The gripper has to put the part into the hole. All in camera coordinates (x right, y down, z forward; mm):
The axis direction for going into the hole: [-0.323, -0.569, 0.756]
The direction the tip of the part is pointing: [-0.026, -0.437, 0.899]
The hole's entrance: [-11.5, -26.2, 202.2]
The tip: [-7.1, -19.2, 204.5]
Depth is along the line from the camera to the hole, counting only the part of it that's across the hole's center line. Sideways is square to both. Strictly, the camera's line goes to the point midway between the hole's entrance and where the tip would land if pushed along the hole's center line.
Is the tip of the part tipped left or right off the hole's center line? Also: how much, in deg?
11° right
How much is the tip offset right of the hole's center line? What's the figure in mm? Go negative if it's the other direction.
0.2
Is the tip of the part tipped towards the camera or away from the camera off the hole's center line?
away
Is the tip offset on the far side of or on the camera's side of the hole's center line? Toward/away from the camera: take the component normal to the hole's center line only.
far side
